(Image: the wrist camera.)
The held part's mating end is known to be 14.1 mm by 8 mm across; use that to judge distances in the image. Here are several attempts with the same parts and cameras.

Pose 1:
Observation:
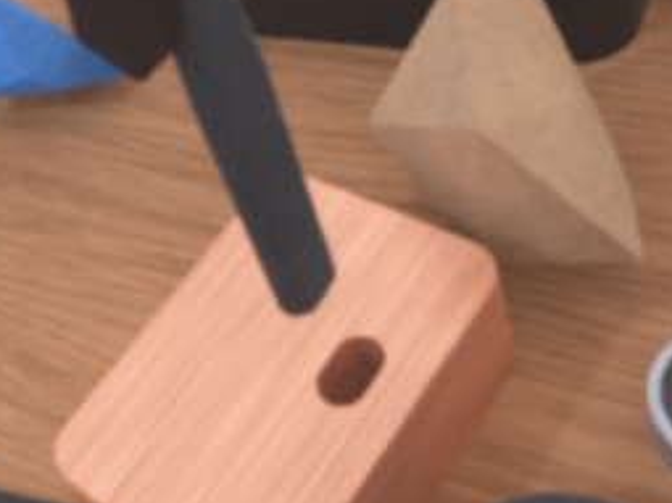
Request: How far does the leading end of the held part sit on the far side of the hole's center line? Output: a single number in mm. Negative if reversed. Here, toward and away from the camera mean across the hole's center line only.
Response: 1.6
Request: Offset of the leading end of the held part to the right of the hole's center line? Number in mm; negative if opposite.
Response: -1.3
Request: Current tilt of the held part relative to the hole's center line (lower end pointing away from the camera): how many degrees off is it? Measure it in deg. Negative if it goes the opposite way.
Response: 2
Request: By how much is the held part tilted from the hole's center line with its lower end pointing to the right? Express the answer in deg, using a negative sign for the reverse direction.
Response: -2
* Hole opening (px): (350, 370)
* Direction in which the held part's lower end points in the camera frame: [0.30, 0.63, 0.72]

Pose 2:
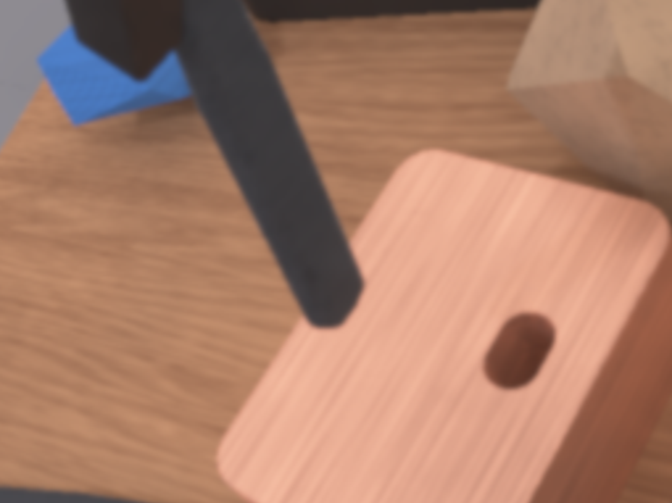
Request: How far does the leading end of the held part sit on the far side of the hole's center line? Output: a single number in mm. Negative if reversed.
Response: 9.7
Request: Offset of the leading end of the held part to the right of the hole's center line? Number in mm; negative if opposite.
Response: -23.6
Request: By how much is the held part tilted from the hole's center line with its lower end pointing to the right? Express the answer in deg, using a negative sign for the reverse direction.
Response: -8
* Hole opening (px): (519, 350)
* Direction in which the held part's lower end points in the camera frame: [0.36, 0.65, 0.66]

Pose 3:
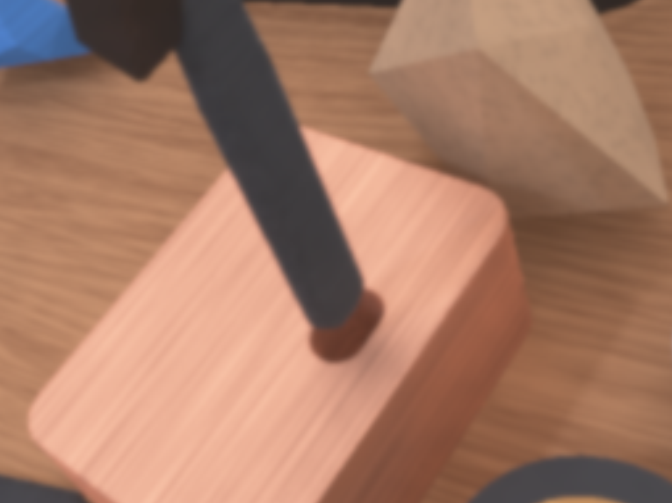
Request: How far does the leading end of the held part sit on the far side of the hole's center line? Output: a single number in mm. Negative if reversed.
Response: 0.0
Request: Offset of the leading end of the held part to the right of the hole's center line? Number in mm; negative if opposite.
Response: 0.0
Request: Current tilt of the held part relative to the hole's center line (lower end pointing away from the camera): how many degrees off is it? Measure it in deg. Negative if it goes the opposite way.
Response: 0
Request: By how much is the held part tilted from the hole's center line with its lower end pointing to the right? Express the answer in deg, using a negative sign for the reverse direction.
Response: 0
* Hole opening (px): (346, 324)
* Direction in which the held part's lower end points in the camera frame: [0.36, 0.65, 0.66]

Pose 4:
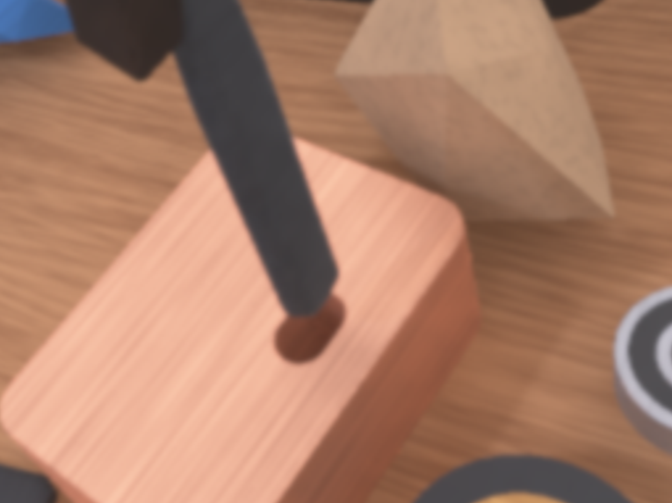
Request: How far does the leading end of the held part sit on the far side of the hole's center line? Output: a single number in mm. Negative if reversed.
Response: -1.2
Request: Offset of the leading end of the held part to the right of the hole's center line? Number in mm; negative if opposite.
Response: 2.9
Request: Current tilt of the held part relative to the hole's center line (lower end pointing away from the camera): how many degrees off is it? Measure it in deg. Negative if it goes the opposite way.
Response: 0
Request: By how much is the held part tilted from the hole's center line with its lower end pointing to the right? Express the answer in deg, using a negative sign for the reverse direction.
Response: 0
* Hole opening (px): (310, 326)
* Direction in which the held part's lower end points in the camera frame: [0.31, 0.63, 0.71]

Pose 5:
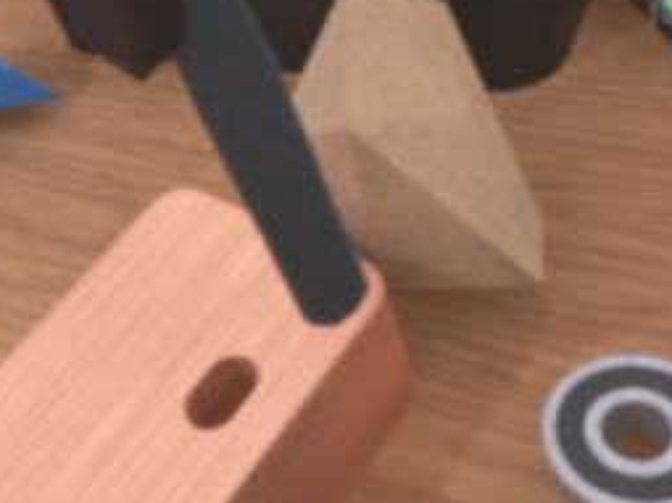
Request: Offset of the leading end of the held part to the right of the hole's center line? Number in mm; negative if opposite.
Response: 26.9
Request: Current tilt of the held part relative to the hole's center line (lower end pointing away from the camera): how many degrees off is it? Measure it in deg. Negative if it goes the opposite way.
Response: 2
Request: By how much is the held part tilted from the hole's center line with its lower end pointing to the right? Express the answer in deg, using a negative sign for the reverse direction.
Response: 3
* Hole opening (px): (221, 391)
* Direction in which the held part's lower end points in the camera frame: [0.36, 0.65, 0.66]

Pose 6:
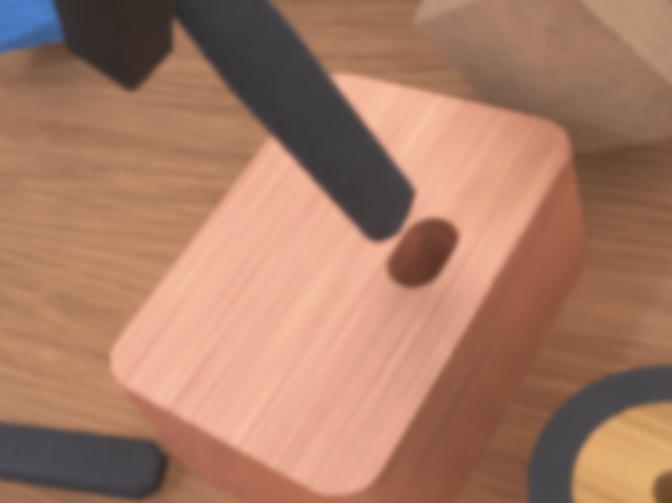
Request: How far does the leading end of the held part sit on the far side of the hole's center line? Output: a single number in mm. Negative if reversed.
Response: 3.2
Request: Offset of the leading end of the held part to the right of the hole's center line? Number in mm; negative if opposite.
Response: -2.8
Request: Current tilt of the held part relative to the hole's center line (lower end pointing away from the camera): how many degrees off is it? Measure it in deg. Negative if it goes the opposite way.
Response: 10
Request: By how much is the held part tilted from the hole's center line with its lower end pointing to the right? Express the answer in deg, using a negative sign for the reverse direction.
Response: 10
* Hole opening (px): (422, 251)
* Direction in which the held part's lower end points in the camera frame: [0.50, 0.46, 0.74]

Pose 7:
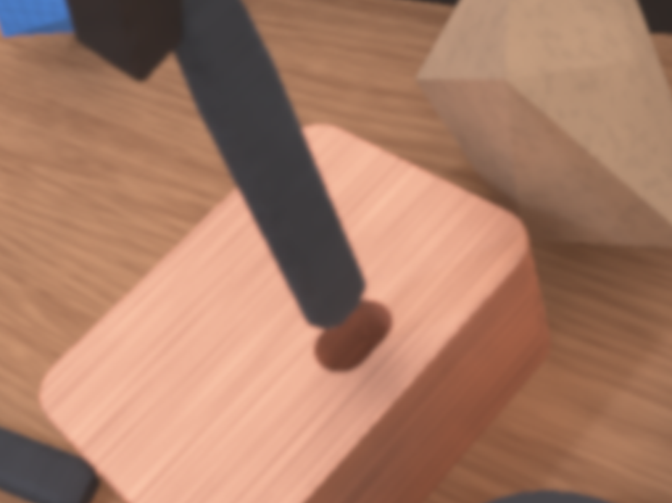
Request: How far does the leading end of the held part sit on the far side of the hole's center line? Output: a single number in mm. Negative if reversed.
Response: 0.4
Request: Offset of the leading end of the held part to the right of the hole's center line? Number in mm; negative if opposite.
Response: -0.2
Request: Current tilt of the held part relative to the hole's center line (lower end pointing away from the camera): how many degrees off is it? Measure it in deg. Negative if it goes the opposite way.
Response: 0
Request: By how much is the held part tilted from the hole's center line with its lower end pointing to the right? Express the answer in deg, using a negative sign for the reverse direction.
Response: 0
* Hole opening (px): (353, 335)
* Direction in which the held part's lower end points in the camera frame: [0.36, 0.65, 0.66]

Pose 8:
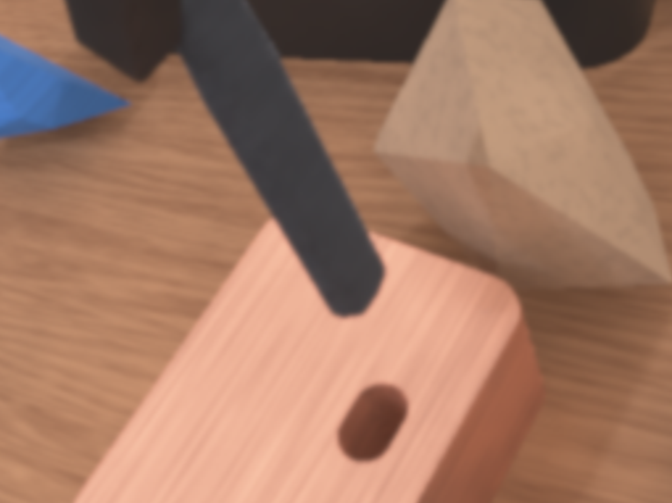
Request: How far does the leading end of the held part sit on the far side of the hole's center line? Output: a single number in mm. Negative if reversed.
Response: 9.6
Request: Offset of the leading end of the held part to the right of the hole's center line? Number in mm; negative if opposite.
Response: 9.6
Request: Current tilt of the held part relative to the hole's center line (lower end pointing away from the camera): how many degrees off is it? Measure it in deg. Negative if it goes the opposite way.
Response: -2
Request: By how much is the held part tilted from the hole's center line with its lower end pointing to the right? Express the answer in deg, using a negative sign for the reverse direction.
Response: 1
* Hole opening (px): (372, 421)
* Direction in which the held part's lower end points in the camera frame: [0.41, 0.62, 0.66]
